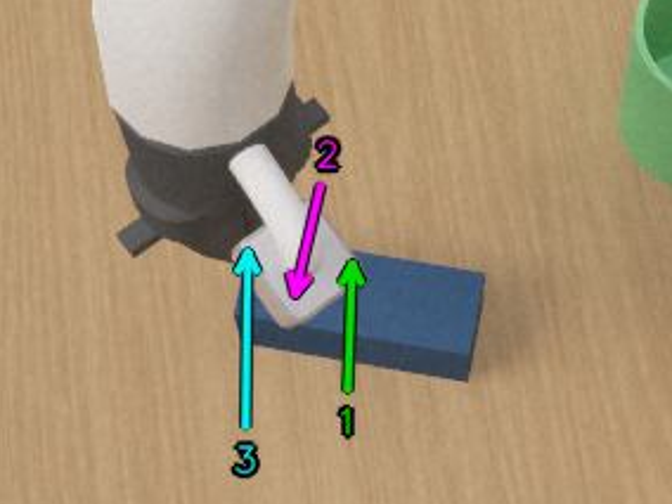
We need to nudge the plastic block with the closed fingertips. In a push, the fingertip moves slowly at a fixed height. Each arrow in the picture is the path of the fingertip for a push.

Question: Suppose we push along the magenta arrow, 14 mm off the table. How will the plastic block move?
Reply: It slides, and turns counterclockwise by about 30° (seen from above).
